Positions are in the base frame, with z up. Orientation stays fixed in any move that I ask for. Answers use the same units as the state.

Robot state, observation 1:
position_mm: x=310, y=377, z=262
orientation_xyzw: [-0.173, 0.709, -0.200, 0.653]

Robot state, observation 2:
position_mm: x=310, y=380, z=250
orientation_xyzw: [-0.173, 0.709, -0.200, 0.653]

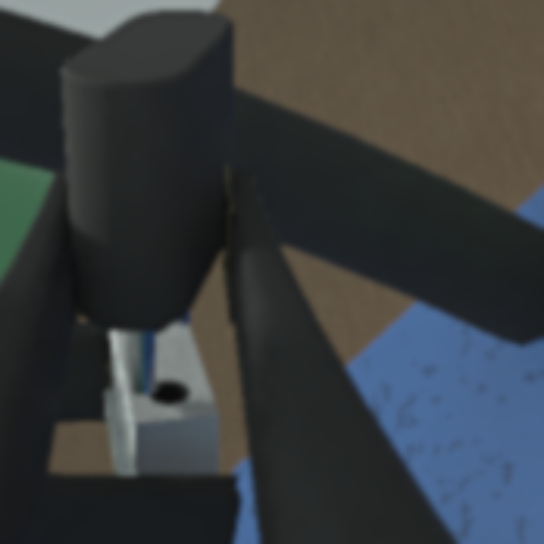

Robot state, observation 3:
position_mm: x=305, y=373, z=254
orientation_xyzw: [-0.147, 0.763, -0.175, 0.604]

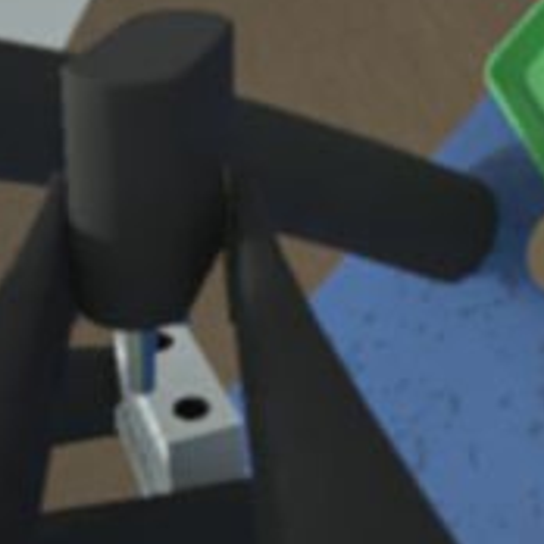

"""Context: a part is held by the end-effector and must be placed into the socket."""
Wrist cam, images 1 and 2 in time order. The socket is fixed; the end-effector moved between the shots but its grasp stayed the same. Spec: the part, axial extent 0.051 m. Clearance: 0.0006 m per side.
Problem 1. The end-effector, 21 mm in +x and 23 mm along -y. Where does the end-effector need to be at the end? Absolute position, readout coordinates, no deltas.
x=326, y=350, z=254
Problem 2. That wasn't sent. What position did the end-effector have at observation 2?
x=310, y=380, z=250
